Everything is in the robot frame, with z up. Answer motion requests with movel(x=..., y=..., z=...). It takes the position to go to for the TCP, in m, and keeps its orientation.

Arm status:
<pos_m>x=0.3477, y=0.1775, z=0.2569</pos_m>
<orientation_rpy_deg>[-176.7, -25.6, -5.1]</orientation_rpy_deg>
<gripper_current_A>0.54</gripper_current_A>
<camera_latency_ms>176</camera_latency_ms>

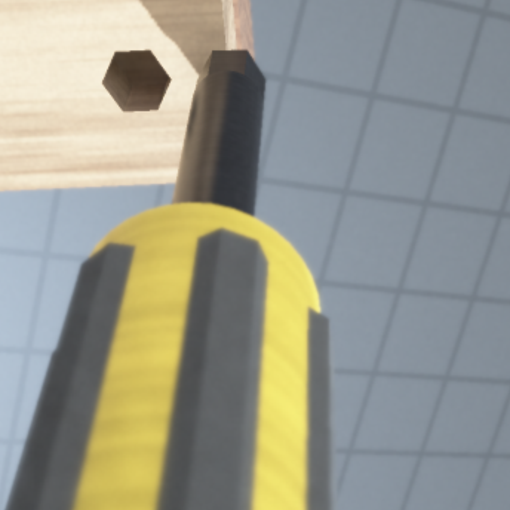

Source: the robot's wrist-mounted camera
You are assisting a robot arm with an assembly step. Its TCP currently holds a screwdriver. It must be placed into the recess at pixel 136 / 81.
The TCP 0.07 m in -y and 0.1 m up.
movel(x=0.3477, y=0.1075, z=0.3569)
